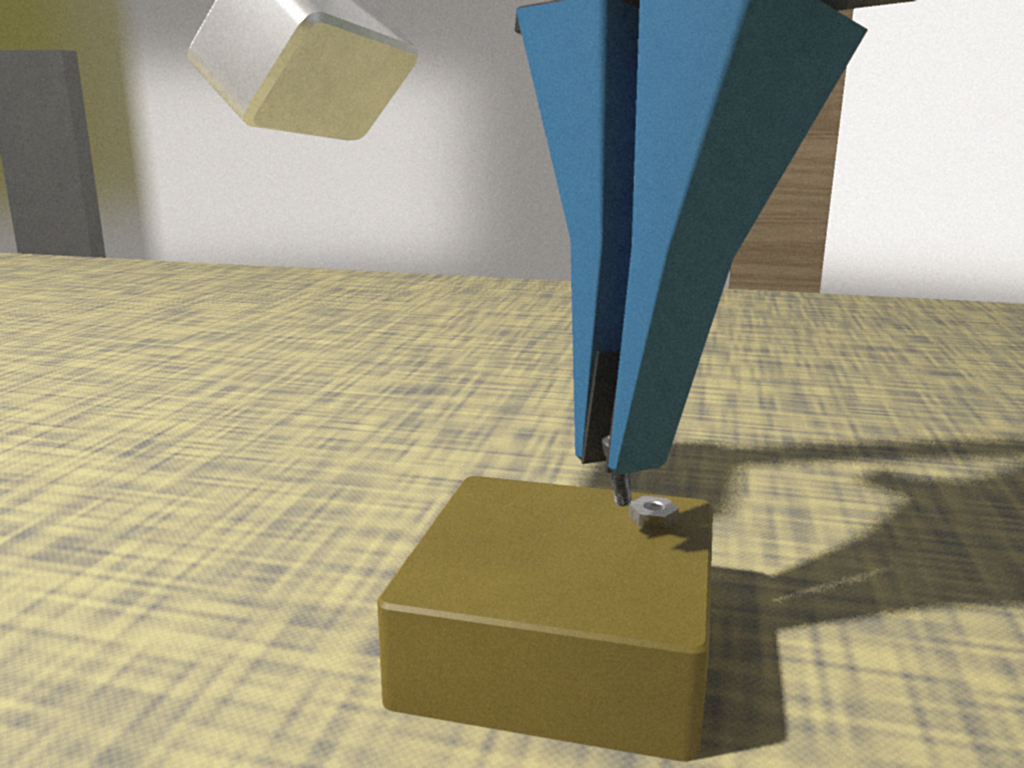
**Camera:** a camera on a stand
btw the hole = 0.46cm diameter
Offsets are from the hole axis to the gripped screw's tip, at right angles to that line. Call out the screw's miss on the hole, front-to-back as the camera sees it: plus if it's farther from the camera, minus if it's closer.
-9.6 mm
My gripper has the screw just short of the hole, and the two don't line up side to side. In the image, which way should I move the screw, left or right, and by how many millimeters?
Right, 7.1 mm
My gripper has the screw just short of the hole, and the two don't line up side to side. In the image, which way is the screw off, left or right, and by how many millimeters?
Left, 7.1 mm
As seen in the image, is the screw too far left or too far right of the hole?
Too far left
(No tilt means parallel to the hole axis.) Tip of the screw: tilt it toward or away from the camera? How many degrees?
Toward, 18.0°
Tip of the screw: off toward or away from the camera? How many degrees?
Away, 18.0°
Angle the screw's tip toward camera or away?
toward
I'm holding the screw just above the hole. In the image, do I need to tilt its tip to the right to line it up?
No
